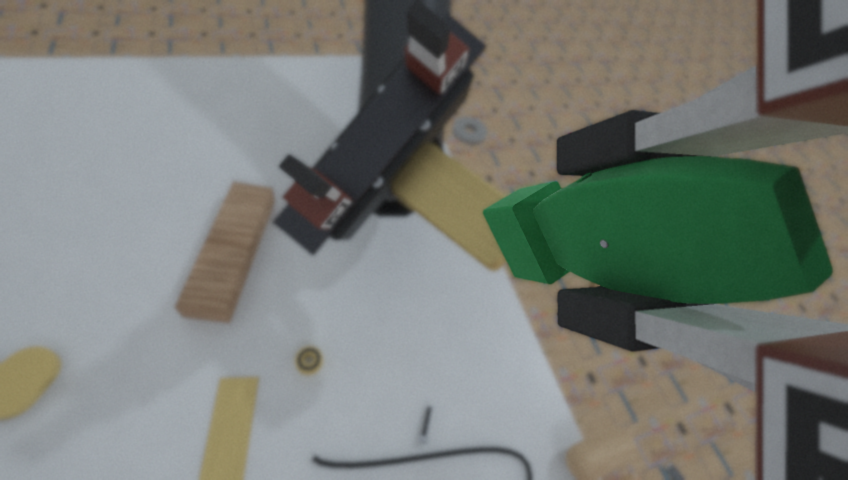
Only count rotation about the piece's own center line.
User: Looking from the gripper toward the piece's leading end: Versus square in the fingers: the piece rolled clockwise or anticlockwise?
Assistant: Anticlockwise

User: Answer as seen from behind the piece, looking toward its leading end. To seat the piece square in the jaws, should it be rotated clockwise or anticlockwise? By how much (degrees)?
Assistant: 28° clockwise

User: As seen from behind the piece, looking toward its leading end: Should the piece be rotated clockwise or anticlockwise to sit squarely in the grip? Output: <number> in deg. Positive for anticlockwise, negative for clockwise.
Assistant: -28

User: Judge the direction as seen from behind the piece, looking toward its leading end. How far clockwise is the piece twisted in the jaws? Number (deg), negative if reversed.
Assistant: -28
